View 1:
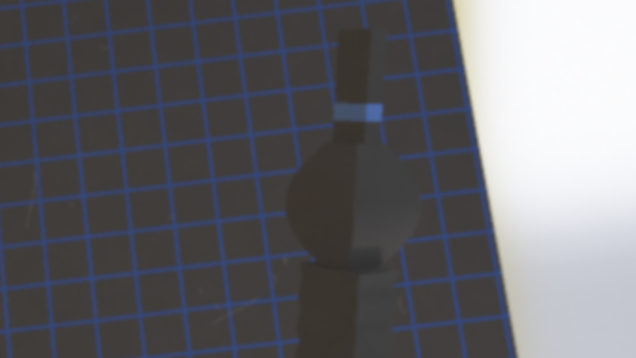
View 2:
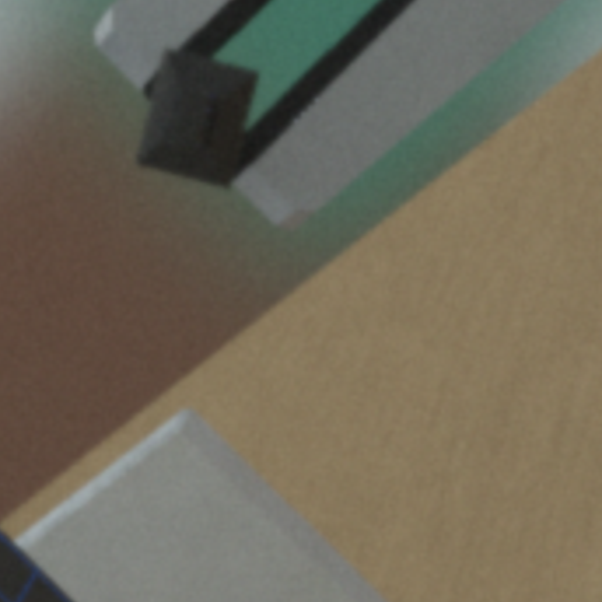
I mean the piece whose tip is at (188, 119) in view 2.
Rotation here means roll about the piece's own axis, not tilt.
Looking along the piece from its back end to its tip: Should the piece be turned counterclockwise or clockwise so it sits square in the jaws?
counterclockwise
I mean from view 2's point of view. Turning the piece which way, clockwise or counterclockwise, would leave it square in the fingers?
clockwise
